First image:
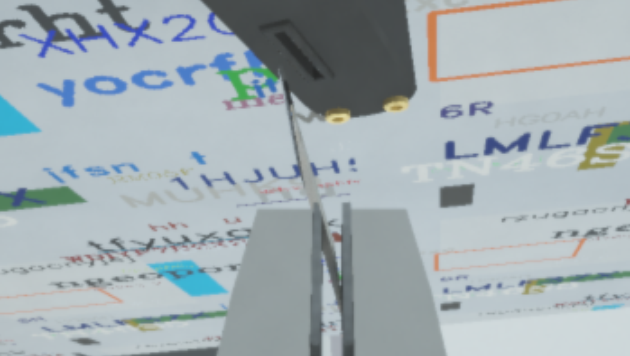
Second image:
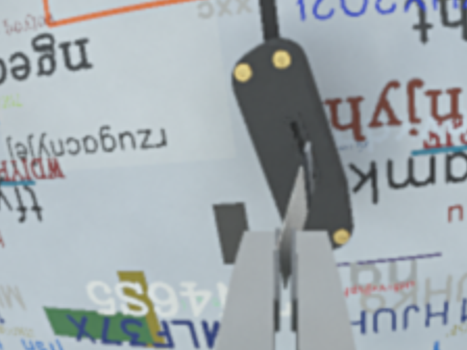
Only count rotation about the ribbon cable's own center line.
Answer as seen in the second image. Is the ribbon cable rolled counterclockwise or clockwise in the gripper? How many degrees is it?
Counterclockwise, 6.0°
